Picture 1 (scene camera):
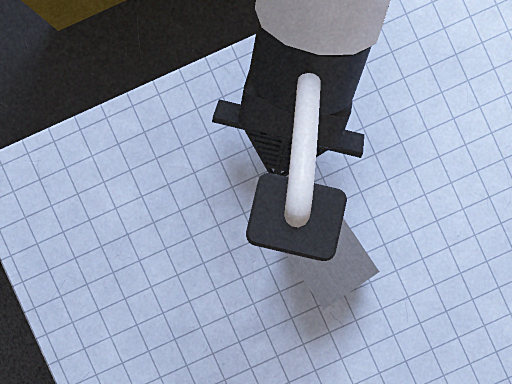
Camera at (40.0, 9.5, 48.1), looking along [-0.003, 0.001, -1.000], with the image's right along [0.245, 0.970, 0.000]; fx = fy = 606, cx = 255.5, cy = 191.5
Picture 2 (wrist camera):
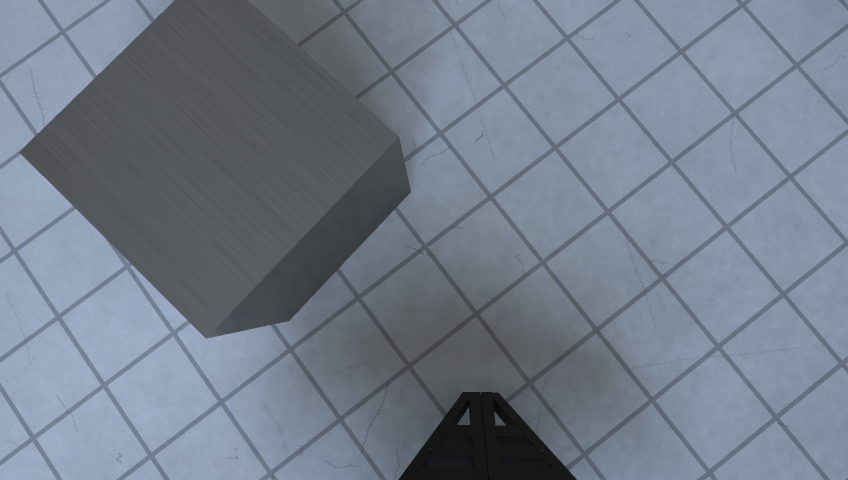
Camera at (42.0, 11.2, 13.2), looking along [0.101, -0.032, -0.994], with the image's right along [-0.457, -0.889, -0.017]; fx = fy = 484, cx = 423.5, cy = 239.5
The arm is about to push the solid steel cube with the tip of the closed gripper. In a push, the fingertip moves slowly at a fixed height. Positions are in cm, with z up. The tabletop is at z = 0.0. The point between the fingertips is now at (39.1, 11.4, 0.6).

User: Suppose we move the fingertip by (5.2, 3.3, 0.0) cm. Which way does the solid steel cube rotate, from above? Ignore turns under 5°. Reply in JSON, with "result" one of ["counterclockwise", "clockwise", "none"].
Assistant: {"result": "clockwise"}

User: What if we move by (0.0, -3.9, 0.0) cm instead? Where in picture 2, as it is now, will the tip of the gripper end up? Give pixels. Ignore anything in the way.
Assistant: (615, 325)
